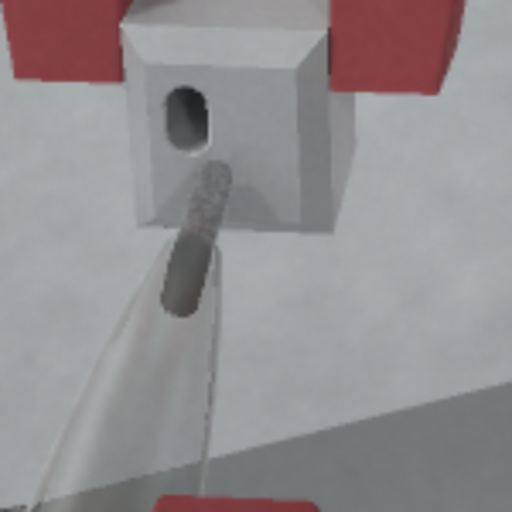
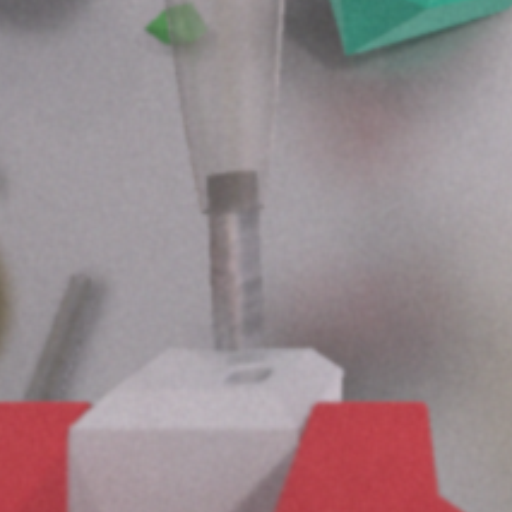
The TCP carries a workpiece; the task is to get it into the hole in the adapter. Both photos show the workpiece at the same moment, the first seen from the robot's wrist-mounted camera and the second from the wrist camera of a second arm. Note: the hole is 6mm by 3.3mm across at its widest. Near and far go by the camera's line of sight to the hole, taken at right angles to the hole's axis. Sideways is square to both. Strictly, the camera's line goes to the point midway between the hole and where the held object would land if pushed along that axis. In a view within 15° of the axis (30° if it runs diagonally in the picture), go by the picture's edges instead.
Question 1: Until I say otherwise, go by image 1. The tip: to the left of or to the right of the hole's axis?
right
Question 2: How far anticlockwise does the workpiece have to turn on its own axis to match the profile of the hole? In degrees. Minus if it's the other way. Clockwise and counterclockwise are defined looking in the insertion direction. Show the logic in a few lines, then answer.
Across its tip, its midline runs from [195, 184] to [229, 191]
Matched to the hole, that would run from [194, 187] to [229, 188]
So it's rolled about 14° clockwise
Answer: 14
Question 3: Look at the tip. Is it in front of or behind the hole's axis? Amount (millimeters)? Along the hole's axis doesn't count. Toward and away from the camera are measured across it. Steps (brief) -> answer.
Image 1: tip at [212, 187], hole at [187, 121]
Image 2: tip at [239, 344], hole at [247, 374]
Let g be the gap along the axis, d the offset away from image 1's camera, and s the offset to the right in image 1
s ≈ 3.9 mm
In image 1 it looks 4.2 mm out along the axis: 0.52 g + 0.85 d - 0.02 s = 4.2
In image 2 it looks 2.4 mm out along the axis: 0.97 g + 0.18 d + 0.13 s = 2.4
Solving: g = 1.1 mm, d = 4.3 mm
Answer: behind, 4.3 mm
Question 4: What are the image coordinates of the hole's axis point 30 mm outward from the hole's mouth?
[90, 340]
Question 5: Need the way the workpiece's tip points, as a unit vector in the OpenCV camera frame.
[-0.01, -0.41, 0.91]
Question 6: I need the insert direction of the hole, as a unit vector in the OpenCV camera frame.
[0.04, -0.41, 0.91]
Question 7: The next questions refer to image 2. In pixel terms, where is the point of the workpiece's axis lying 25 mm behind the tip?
[227, 43]
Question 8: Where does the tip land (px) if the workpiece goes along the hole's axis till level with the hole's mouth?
[239, 358]
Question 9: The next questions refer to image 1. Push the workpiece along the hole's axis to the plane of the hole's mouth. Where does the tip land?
[215, 180]
